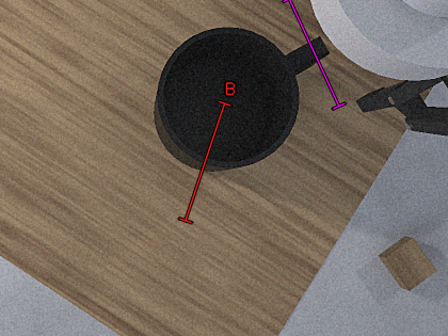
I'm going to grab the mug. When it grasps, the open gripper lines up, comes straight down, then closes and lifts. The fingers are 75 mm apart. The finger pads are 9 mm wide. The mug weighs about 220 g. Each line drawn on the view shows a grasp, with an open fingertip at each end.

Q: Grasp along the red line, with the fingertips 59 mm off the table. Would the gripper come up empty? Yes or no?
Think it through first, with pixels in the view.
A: Open fingertips: [185, 220] and [224, 103]
Way in: clear.
The fingers overlap it by 29 mm from their tips.
Width at the pads: 3 mm
Once gripped, the pads press on it head-on.
Weight: about 220 g
Center of mass: [226, 102], 43 mm horizontally from the middle of where it's gripped
The pads can hold that.
Answer: No
